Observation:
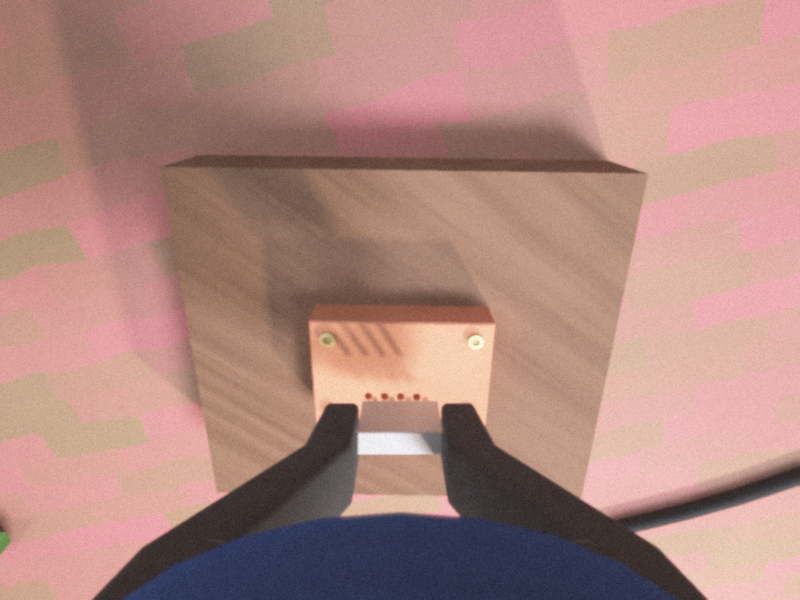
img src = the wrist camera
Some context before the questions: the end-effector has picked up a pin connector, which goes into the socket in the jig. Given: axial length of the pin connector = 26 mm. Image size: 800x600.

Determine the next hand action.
Swing the pin connector's rear end 10° farther from the camera, pivoting on its leading end. Shift the pin connector 2.4 mm left and 3.6 mm farther from the camera. Then guide it straight in.
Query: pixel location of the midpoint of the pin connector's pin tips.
(399, 399)
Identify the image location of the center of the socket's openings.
(392, 396)
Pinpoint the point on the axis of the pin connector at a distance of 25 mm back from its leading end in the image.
(399, 441)
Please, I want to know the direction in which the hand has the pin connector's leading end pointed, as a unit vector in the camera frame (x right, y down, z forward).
[0.00, -0.22, 0.97]
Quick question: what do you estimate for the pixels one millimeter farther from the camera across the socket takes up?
2.7
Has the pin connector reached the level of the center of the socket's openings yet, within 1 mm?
No
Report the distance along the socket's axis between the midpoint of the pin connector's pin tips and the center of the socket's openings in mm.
6.7 mm
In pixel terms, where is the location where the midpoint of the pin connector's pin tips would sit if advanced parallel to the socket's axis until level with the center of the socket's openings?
(400, 387)
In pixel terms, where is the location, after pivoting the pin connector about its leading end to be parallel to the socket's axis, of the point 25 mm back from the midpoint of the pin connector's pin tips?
(399, 456)
